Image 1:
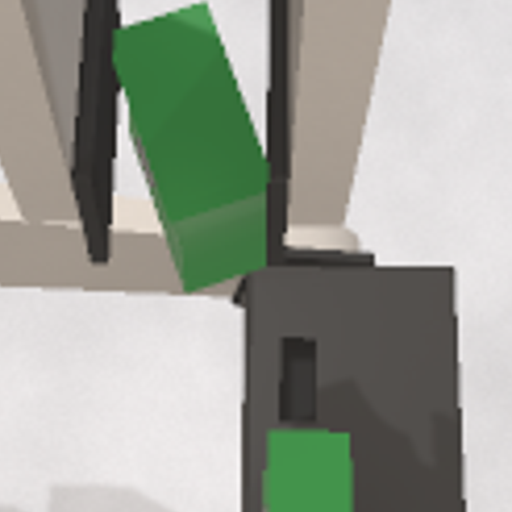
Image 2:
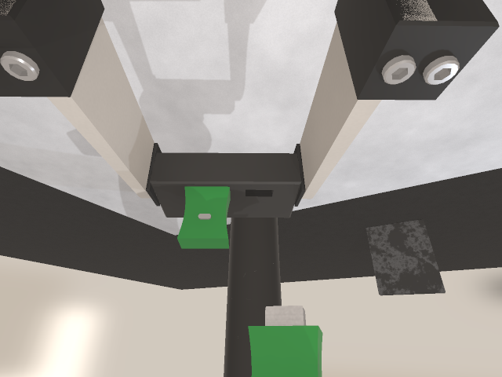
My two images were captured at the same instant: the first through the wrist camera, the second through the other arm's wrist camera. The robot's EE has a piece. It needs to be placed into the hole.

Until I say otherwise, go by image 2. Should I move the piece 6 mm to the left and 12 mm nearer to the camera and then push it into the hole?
No. That move goes the wrong way. Swing the piece's rear end 4° to the right and 3° further from the camera, pivoting on its tip. Roll it 20° clockwise, as seen from its rear end. Shift the piece 6 mm to the left and 12 mm further from the camera. Then push it straight in.
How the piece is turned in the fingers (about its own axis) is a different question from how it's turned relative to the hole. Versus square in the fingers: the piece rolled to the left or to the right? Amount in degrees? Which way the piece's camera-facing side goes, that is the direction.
20° left
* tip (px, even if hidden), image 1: [203, 212]
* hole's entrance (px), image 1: [298, 379]
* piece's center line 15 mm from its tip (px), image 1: [196, 162]
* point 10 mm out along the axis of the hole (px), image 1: [303, 358]
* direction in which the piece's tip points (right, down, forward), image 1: [0.00, 0.33, 0.94]
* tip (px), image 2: [285, 307]
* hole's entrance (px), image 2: [259, 193]
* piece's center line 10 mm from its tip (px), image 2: [286, 348]
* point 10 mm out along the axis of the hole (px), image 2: [260, 214]
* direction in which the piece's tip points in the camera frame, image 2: [0.06, -0.80, 0.60]
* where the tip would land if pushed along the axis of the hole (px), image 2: [273, 174]
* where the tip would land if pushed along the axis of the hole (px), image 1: [205, 344]
